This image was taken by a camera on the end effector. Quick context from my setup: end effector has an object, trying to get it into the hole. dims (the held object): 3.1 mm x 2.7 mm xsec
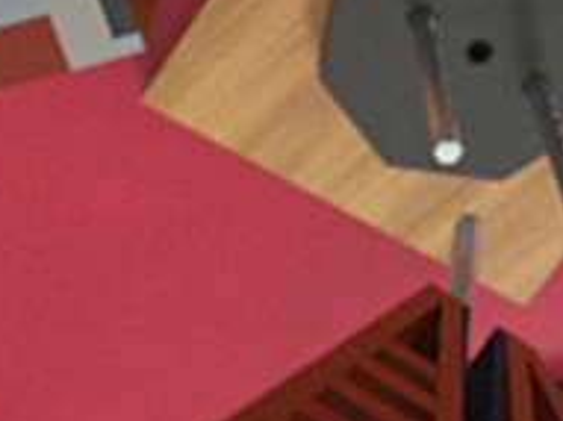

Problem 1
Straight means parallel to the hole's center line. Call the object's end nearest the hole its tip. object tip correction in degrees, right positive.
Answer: -7
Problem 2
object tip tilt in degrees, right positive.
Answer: 7
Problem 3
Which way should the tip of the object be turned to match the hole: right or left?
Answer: Left
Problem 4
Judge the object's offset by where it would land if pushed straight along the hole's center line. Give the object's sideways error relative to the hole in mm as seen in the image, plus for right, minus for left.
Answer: -6 mm
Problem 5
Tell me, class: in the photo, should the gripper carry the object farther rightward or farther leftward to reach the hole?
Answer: It should carry it farther rightward.
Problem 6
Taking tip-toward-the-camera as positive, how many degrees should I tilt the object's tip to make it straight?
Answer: 11 degrees
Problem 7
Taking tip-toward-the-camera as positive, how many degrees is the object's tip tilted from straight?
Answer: -11 degrees
